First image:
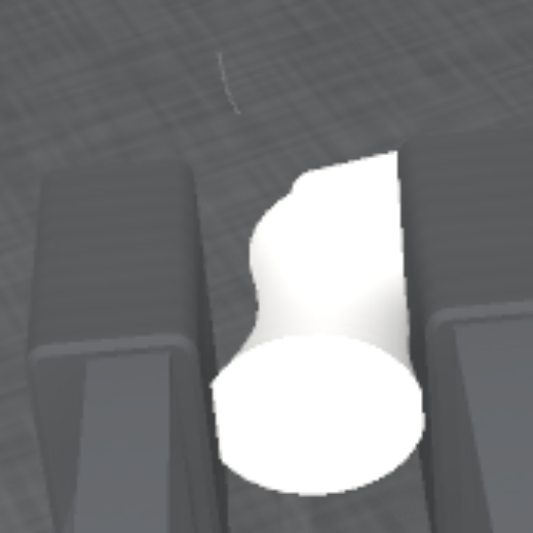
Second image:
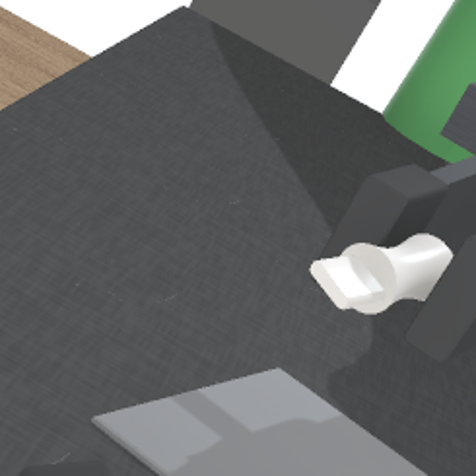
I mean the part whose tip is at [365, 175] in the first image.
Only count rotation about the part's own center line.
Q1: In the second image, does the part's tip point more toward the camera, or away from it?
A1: Toward
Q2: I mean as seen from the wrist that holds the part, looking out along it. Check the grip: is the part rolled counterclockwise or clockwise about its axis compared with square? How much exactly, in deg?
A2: 14° counterclockwise
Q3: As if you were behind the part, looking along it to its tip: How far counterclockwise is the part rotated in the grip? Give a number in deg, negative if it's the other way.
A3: 14
